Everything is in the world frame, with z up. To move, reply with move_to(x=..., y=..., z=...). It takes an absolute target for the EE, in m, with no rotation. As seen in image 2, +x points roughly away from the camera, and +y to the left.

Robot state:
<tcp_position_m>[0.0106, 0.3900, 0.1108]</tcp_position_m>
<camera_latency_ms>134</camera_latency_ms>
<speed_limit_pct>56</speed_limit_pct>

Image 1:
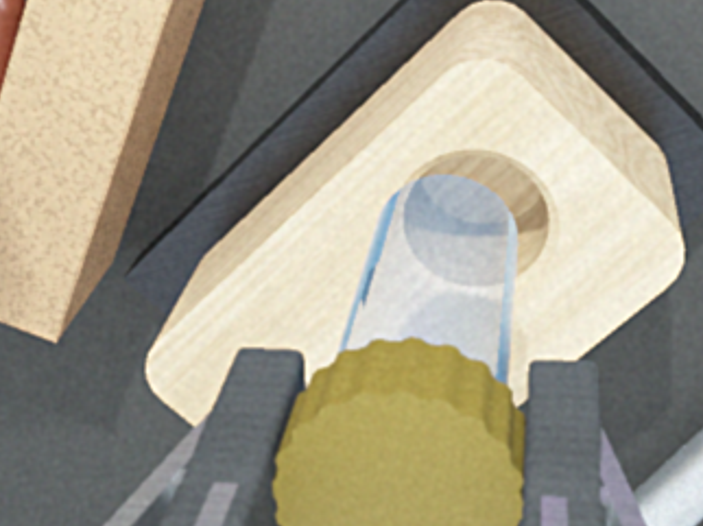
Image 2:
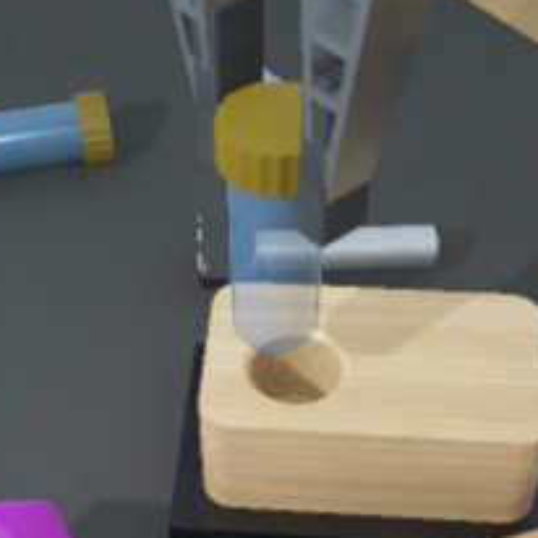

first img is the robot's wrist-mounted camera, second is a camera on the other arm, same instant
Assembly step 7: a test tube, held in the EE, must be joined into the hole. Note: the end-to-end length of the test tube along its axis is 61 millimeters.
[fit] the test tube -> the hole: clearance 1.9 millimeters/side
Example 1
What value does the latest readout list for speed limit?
56%

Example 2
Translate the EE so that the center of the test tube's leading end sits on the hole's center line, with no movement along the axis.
move_to(x=0.0196, y=0.3849, z=0.1108)

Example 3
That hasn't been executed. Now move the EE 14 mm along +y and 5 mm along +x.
move_to(x=0.0156, y=0.4040, z=0.1108)
